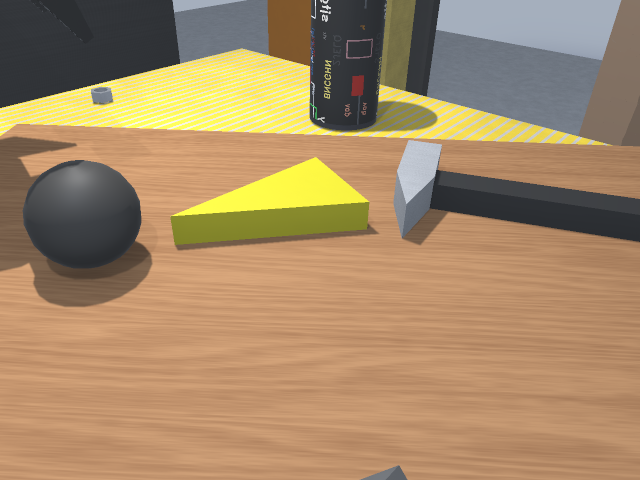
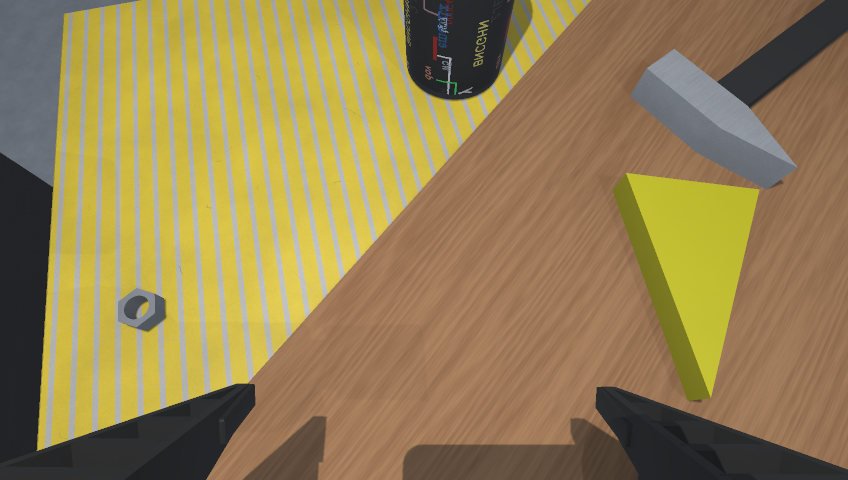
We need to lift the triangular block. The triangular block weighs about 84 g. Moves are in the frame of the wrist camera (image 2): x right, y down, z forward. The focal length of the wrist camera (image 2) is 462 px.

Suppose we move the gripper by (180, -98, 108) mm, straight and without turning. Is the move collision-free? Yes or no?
Yes
